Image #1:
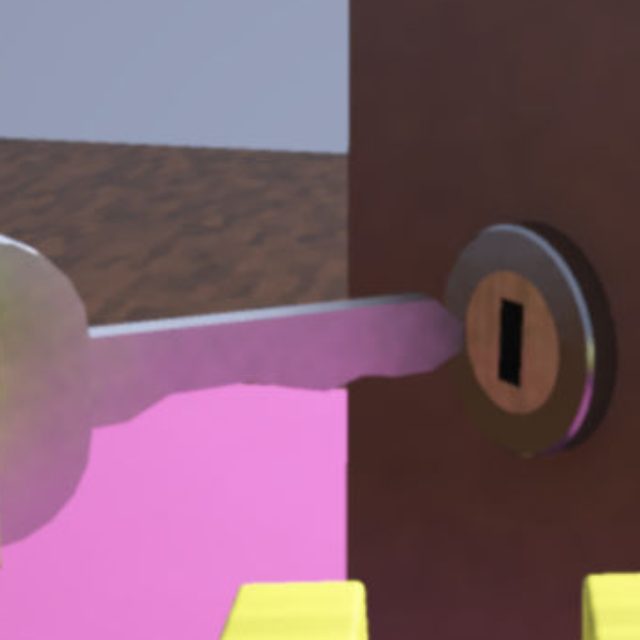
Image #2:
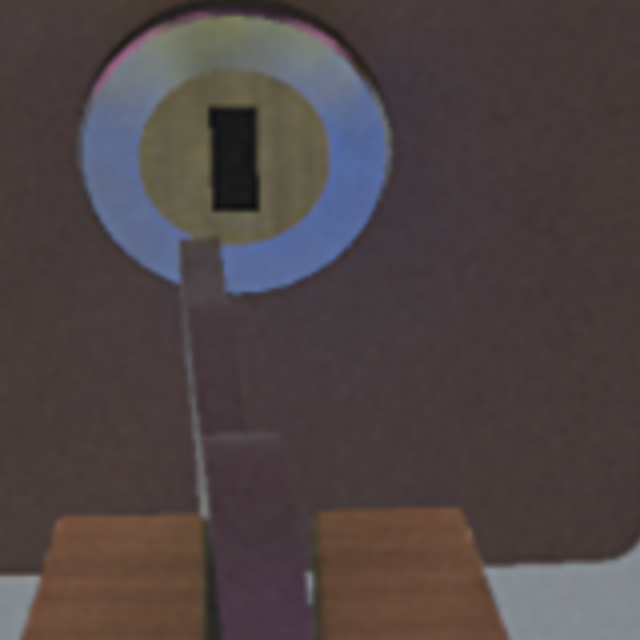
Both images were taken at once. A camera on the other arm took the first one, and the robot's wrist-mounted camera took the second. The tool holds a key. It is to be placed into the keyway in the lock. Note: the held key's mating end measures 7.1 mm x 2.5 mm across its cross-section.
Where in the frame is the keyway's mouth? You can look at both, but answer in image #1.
(511, 342)

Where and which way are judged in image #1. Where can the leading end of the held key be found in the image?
(454, 333)

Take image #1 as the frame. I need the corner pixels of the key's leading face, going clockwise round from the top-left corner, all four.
(447, 317), (463, 324), (462, 349), (445, 341)

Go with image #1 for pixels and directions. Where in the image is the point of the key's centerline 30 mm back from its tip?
(119, 375)

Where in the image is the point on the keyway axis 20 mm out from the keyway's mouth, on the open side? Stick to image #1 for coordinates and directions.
(325, 379)

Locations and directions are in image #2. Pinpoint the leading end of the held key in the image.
(197, 252)

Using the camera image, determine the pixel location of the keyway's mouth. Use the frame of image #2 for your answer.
(234, 159)

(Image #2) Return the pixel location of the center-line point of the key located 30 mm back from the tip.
(233, 530)

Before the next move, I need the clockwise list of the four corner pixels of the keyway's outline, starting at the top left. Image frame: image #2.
(208, 106), (257, 104), (259, 211), (211, 212)

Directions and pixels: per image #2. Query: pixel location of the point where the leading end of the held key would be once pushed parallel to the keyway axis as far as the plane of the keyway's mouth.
(199, 197)

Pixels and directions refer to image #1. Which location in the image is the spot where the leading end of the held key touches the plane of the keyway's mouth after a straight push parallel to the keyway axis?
(529, 319)

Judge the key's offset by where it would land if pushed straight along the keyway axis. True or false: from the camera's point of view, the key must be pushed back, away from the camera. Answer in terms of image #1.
True

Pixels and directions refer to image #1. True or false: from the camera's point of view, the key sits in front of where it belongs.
True

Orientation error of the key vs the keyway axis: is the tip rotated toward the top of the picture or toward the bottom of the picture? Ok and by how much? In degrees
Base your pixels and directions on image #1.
Down, 3°

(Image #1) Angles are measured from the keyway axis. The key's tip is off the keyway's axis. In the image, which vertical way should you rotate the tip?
Up

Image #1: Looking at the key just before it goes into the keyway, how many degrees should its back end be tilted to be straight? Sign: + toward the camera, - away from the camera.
+3°

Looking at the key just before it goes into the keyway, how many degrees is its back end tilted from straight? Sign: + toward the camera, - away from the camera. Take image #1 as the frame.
-3°

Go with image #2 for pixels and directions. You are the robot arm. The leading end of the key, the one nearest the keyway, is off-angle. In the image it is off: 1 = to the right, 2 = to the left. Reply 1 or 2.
2

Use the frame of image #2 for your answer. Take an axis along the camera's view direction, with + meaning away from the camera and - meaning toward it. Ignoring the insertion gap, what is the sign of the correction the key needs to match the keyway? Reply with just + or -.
-

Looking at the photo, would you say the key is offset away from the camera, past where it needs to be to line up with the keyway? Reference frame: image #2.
Yes
